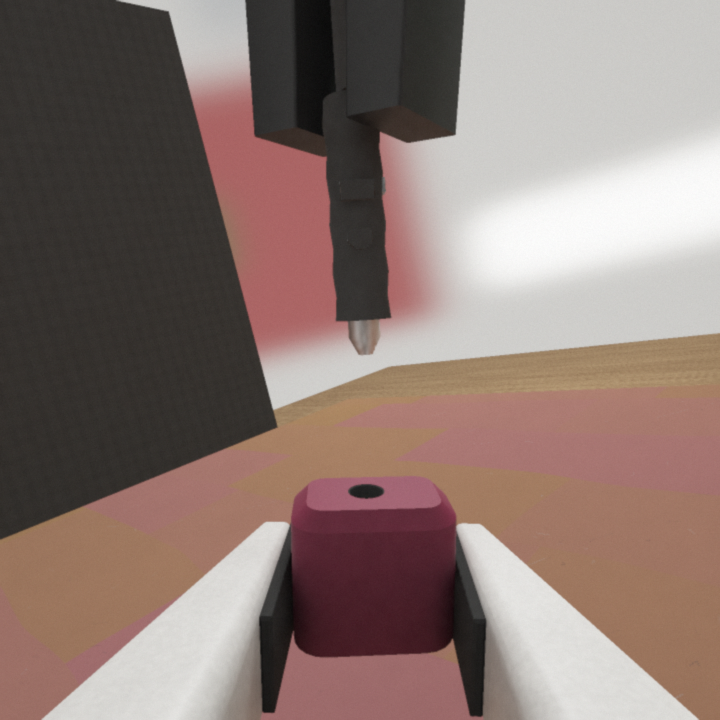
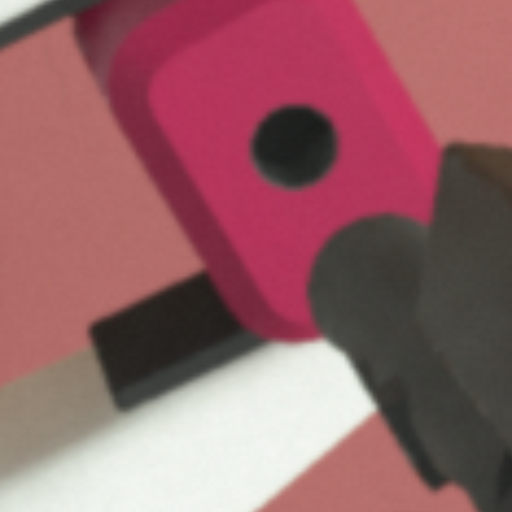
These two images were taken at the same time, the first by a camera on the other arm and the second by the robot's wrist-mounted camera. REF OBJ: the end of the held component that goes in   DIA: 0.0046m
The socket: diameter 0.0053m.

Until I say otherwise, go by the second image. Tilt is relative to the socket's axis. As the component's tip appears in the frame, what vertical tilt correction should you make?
Tip tilted up

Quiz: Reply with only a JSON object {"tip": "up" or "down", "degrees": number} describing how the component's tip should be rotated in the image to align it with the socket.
{"tip": "up", "degrees": 5}

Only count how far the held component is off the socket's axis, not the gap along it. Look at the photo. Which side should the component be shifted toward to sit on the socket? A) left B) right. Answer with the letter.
B
